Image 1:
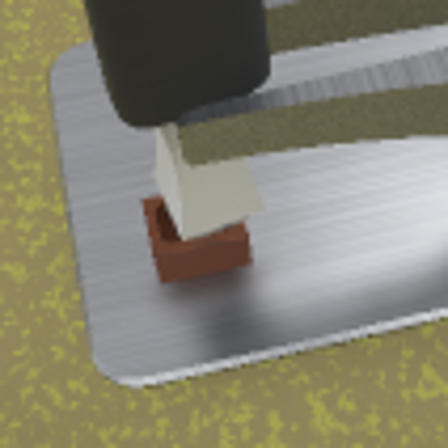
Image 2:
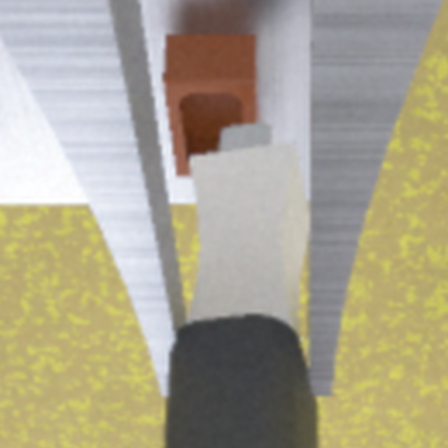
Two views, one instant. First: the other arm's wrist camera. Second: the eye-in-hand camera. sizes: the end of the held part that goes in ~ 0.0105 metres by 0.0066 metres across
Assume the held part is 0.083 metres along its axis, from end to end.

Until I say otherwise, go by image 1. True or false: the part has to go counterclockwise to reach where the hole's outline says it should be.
False.
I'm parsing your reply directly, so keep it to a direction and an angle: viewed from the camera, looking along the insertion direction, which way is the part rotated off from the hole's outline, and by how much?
counterclockwise 10°
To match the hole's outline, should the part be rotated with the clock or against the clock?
with
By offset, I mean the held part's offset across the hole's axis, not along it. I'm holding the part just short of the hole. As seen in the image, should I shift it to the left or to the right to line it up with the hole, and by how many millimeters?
To the left, 3.0 mm
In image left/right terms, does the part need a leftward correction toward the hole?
Yes
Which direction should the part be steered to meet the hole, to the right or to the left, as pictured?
It should be steered to the left.
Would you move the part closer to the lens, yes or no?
No
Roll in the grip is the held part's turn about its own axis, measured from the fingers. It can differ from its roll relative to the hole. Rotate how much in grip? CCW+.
-10°
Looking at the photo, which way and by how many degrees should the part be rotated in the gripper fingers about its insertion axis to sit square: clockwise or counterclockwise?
clockwise, 10°
